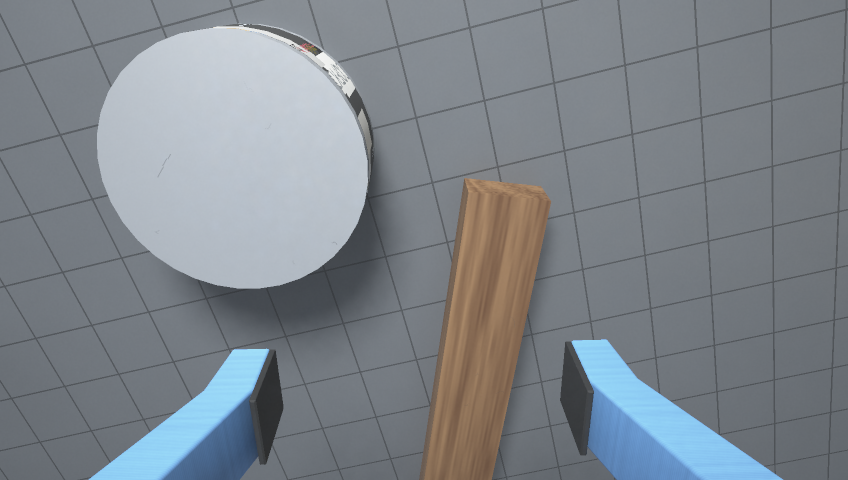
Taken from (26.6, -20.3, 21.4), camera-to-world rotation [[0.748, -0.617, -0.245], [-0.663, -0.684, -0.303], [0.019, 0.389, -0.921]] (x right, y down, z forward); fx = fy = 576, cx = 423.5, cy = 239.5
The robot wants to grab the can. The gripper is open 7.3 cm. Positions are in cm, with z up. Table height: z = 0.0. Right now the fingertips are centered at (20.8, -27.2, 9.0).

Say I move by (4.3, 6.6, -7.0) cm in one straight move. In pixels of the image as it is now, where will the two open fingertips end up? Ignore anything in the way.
(266, 39) and (496, 34)

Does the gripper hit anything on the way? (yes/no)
yes

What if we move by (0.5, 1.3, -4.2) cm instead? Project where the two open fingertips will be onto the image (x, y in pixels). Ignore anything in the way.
(289, 264) and (520, 258)

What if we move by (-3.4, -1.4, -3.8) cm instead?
(265, 391) and (479, 385)
